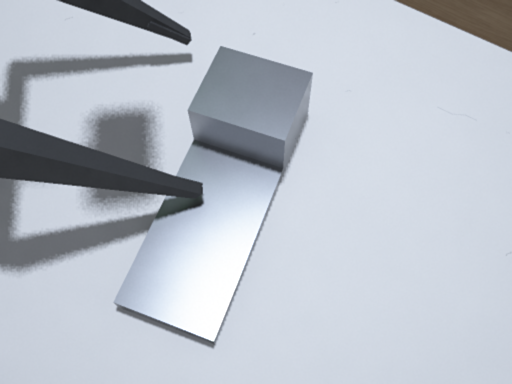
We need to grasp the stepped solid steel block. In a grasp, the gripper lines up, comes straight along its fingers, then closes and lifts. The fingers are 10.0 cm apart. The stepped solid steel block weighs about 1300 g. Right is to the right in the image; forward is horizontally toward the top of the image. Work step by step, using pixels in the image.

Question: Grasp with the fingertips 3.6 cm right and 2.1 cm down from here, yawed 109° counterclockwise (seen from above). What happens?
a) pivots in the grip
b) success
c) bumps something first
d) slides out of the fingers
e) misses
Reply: Open fingertips: [180, 158] and [326, 99]
Their height above the table: -0.3 cm
Way in: a finger hits the stepped solid steel block at [189, 173].
Answer: c
